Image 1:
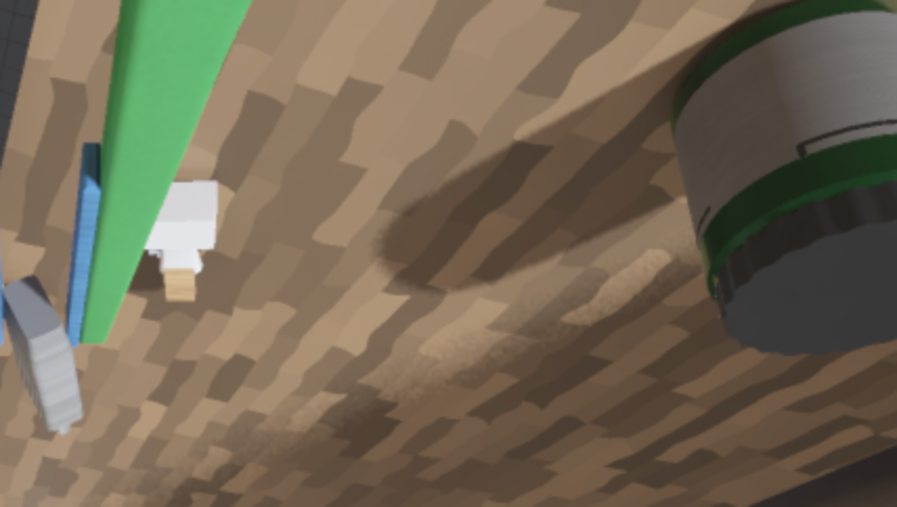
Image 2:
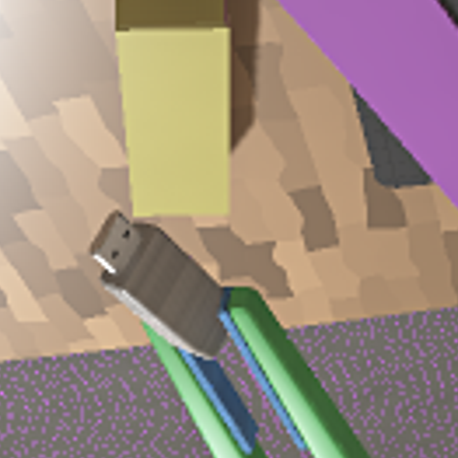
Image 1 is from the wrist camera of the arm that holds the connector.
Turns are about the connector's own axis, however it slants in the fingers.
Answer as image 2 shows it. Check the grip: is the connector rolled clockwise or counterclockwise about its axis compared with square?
clockwise
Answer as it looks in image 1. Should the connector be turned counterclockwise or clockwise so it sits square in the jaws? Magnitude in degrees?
24.8° clockwise
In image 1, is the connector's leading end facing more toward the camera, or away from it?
away
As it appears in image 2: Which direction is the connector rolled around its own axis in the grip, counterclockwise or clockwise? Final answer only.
clockwise
